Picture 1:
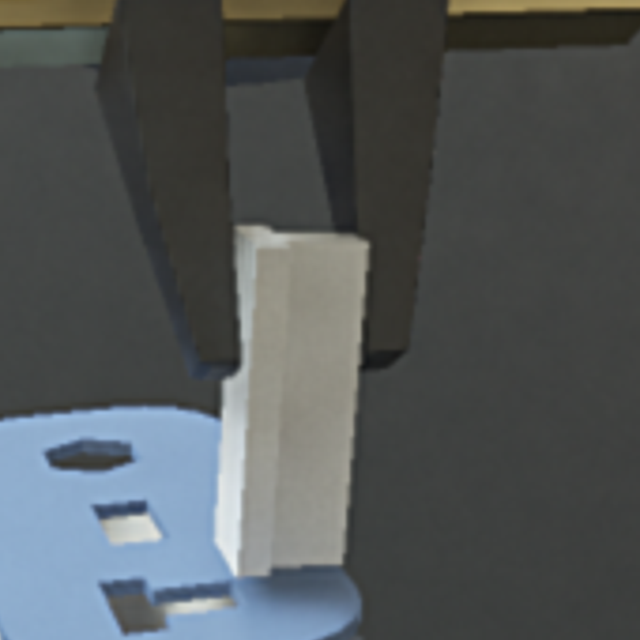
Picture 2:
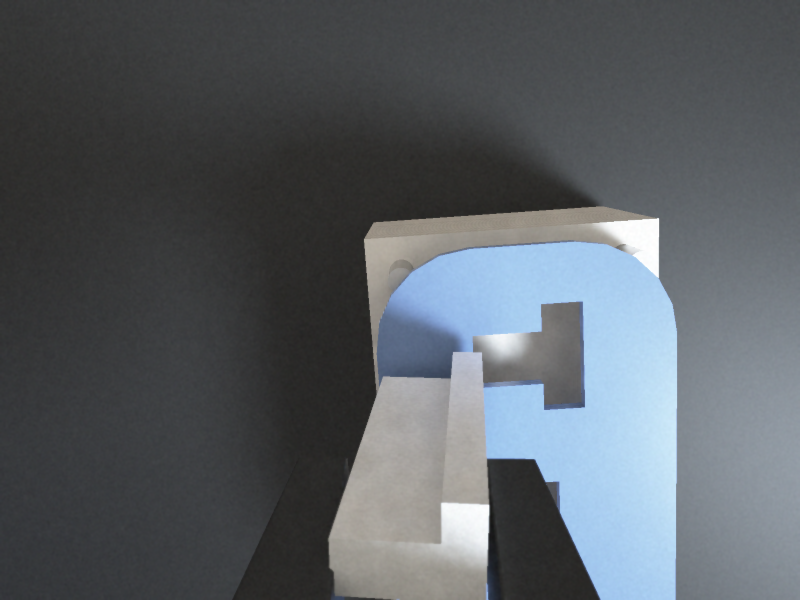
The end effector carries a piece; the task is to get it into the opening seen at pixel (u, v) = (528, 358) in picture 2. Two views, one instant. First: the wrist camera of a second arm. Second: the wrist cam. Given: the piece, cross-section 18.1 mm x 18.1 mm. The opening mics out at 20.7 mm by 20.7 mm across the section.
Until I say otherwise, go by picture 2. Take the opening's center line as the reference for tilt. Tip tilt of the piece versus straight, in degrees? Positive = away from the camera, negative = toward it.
-2°
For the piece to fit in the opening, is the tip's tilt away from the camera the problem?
No
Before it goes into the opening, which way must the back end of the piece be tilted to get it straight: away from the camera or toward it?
The back end must be tilted 2° toward the camera.
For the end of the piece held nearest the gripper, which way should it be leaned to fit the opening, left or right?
right
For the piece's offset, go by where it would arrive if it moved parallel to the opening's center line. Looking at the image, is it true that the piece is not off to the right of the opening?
Yes
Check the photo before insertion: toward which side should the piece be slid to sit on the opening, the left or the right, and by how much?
The right, 19.5 mm
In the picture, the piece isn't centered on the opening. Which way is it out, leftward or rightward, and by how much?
Leftward, 19.5 mm
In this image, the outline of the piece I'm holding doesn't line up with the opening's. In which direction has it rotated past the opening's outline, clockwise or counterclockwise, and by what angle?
Clockwise, 4°.
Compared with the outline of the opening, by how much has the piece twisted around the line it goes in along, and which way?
Clockwise, 4°.
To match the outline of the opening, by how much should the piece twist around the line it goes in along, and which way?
Anticlockwise, 4°.
